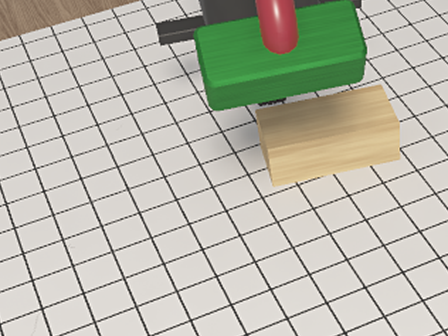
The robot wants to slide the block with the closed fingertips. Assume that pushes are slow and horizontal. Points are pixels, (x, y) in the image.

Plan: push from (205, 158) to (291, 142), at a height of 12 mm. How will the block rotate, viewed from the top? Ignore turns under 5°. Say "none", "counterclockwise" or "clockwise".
none
